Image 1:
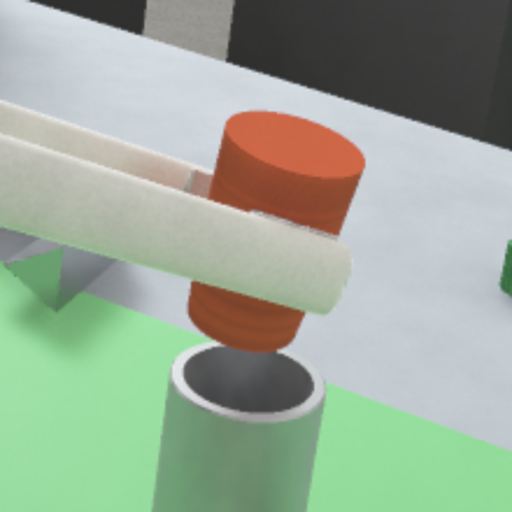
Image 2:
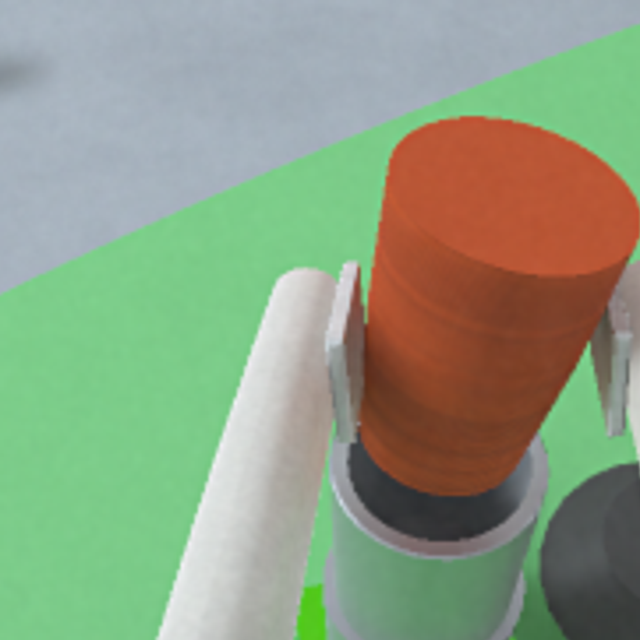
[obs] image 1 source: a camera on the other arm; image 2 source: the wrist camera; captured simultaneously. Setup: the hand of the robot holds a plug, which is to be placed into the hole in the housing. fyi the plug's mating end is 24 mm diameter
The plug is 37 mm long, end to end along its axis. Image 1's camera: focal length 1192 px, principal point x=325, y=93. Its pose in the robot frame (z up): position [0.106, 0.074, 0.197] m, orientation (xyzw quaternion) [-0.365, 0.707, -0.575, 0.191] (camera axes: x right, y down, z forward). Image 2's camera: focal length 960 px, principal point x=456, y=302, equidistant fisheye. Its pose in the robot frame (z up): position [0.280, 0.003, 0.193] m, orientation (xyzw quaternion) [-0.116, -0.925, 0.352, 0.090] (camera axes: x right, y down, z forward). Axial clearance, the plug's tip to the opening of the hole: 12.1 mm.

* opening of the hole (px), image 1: x=248, y=377
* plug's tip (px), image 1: x=241, y=319
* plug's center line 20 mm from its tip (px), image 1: x=270, y=225
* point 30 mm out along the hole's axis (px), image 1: x=270, y=229
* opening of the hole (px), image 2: x=440, y=460
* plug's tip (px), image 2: x=442, y=427
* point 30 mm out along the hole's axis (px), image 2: x=459, y=312
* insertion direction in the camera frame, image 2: [-0.08, 0.67, 0.74]
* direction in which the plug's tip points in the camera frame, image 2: [-0.21, 0.72, 0.66]
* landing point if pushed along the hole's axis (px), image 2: x=435, y=478
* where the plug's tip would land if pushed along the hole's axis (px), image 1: x=233, y=377

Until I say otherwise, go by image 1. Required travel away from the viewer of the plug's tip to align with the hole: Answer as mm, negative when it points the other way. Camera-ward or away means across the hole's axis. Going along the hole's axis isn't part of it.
+0.7

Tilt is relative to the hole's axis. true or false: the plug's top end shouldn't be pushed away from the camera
false

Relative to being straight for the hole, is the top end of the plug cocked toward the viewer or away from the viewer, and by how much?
Toward the viewer, 4°

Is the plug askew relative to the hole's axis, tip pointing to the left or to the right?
left

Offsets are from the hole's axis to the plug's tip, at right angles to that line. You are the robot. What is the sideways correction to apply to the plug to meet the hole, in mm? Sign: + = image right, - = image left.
+2.9 mm

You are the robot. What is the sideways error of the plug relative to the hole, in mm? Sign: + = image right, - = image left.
-2.9 mm
